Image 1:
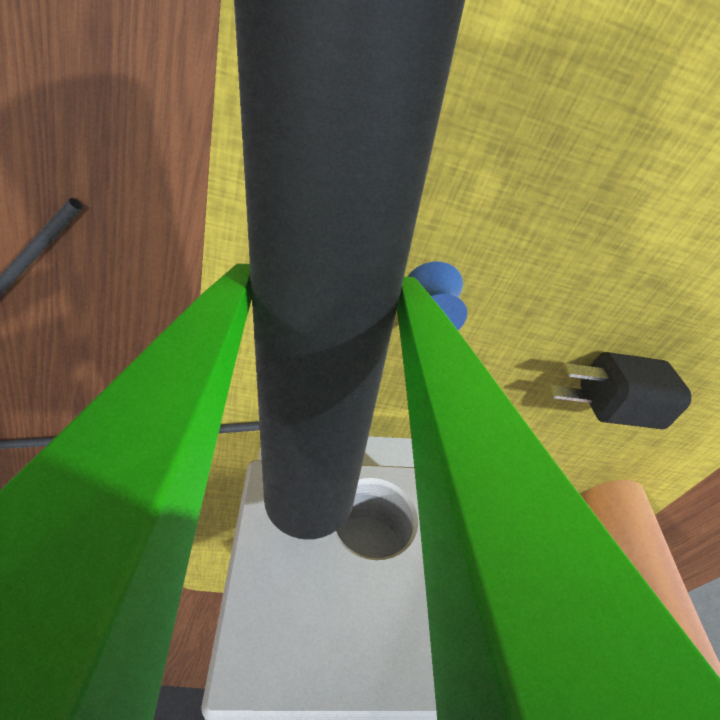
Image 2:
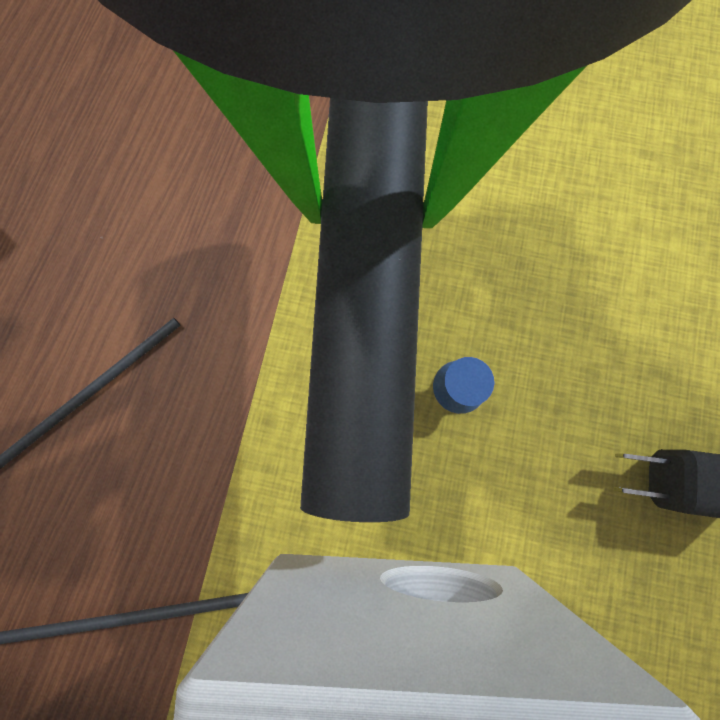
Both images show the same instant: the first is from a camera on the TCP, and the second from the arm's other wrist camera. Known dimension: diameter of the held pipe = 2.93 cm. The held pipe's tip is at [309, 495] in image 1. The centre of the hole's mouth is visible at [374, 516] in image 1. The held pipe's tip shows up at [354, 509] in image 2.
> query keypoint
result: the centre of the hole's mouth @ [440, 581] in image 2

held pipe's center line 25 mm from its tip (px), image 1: [313, 452]
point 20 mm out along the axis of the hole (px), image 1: [381, 485]
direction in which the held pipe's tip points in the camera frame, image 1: [-0.12, 0.70, 0.70]
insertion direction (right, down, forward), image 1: [-0.11, 0.74, 0.67]
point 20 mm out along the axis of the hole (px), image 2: [441, 504]
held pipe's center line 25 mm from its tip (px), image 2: [360, 416]
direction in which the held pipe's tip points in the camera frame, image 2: [-0.06, 0.99, -0.12]
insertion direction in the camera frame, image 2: [-0.05, 0.98, -0.18]
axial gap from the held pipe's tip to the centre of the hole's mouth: 0.0179 m
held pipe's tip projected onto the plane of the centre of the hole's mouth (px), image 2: [351, 581]
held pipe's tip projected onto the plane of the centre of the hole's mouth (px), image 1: [307, 523]
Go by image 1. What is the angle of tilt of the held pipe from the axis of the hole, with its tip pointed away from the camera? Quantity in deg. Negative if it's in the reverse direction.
+3.0
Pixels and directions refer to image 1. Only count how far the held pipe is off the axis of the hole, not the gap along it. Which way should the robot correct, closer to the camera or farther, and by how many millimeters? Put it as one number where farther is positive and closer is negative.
+6.8 mm
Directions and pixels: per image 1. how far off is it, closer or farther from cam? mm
closer, 6.8 mm
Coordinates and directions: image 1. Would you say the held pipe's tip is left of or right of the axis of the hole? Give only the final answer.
left
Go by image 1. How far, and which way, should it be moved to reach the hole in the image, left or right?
23.1 mm right
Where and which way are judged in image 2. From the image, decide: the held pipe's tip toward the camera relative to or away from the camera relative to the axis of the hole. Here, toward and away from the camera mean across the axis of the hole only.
toward
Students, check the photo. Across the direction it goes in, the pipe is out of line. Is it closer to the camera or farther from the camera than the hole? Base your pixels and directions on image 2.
Closer
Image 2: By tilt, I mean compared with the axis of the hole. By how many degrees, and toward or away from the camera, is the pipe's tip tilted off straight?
3.1 degrees, away from the camera.
